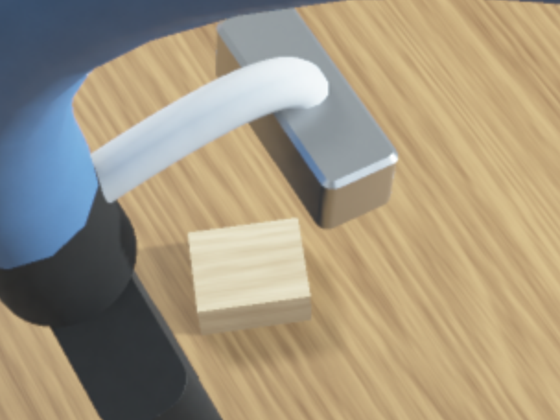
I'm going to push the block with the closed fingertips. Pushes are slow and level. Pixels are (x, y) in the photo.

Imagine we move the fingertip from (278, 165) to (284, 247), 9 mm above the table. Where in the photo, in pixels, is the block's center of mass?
(249, 276)

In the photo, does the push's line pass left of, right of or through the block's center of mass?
Right of it

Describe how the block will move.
It slides, and turns clockwise by about 10° (seen from above).
